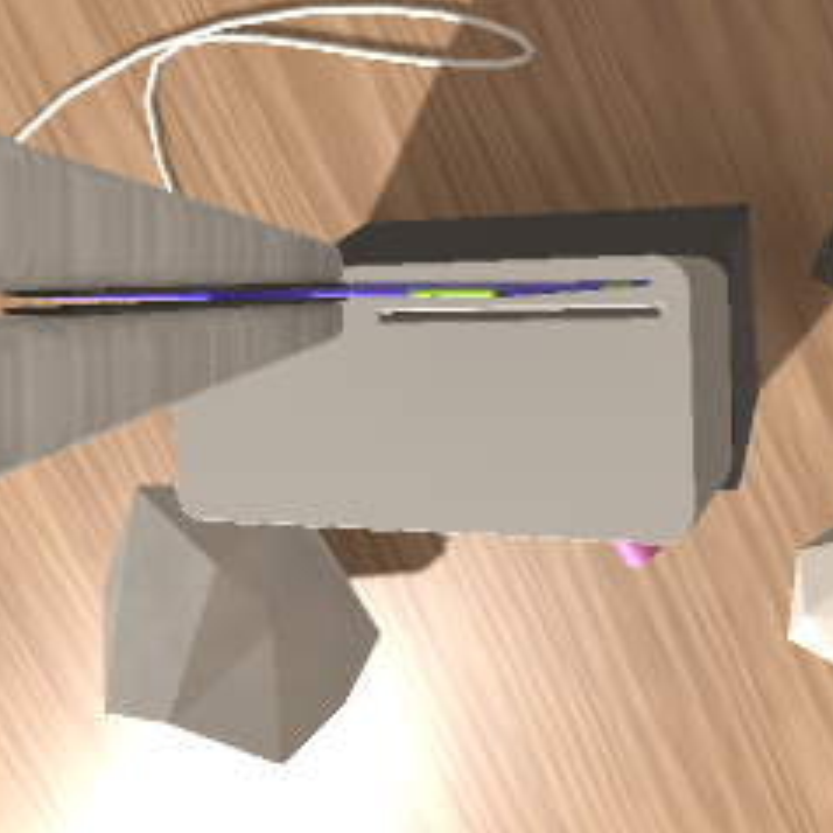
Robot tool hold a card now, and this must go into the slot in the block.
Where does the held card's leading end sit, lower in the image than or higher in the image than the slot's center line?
Higher
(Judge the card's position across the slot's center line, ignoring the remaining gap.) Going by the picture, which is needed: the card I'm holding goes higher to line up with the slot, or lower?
lower
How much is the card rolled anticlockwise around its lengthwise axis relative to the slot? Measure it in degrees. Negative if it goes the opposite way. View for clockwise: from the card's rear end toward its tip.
-1
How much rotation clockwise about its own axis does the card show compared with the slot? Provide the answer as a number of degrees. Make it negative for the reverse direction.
+1
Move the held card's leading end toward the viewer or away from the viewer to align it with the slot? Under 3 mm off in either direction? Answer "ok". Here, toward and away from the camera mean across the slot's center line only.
ok
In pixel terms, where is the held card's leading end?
(500, 283)
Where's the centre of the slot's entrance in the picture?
(513, 313)
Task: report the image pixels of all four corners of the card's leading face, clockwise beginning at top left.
(370, 282), (642, 280), (642, 285), (370, 287)
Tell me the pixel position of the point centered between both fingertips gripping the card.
(317, 291)
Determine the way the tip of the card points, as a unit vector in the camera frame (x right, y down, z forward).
[0.34, -0.03, 0.94]
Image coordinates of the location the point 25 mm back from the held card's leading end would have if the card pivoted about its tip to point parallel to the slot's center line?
(452, 285)
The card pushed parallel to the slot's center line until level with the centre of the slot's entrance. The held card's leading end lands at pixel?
(515, 283)
